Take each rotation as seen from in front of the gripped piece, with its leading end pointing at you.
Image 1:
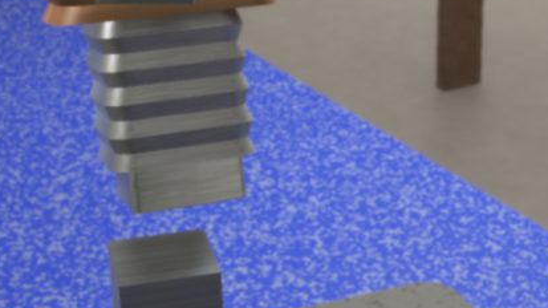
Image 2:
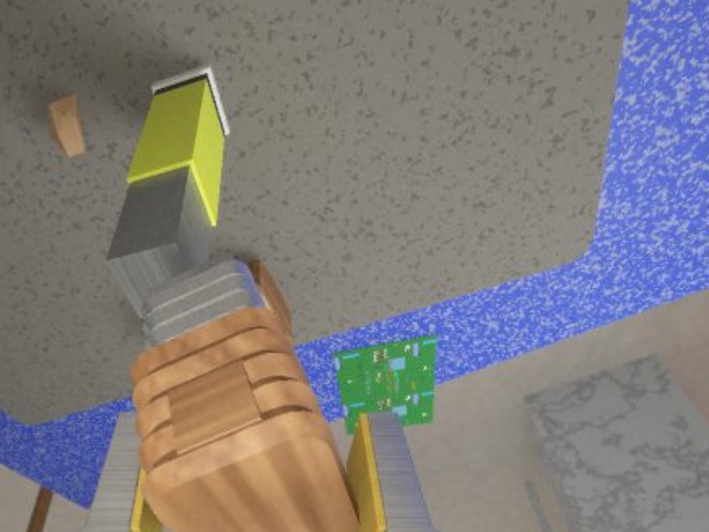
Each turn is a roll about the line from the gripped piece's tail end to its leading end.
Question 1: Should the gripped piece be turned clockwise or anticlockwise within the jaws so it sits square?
anticlockwise

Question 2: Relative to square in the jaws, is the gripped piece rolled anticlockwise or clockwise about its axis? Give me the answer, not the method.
clockwise
